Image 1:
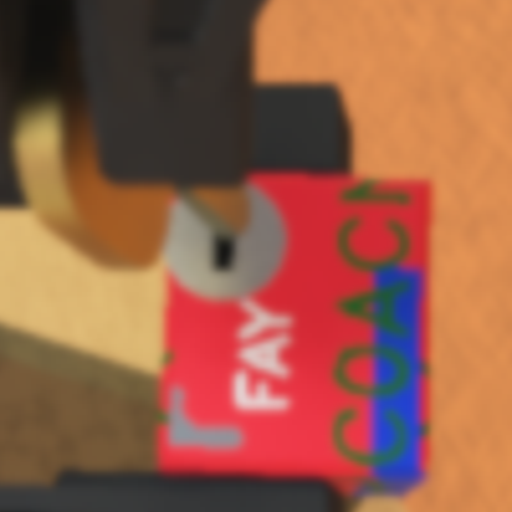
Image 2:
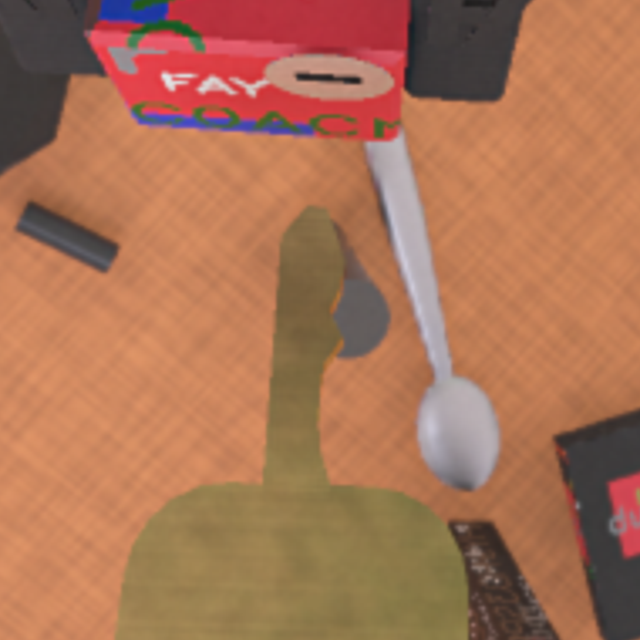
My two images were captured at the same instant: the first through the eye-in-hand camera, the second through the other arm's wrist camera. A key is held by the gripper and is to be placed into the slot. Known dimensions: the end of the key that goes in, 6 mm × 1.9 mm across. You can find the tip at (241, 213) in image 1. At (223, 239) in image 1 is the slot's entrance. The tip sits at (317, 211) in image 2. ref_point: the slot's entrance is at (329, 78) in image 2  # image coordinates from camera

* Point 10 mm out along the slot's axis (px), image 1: (224, 217)
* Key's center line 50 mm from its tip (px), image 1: (44, 15)
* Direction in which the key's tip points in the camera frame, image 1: [0.28, 0.31, 0.91]
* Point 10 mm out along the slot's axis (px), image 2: (319, 182)
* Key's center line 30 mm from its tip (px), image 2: (297, 559)
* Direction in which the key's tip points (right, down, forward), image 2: [0.02, -0.81, 0.59]
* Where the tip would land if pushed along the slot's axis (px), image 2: (328, 83)
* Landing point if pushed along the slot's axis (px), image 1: (238, 240)

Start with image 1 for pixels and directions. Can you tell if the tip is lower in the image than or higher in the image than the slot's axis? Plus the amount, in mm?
Lower, 0.2 mm

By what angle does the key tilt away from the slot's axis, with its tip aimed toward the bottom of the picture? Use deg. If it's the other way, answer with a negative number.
3

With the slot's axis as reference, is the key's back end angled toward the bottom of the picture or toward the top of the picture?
Up

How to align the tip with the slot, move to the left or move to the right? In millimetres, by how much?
Left, 1.4 mm

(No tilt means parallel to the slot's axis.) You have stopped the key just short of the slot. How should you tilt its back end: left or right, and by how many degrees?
Right, 16°

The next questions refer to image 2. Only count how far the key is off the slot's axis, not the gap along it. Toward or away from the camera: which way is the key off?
Away from the camera

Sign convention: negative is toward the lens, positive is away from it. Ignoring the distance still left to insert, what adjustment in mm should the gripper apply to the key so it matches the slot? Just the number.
-1.5
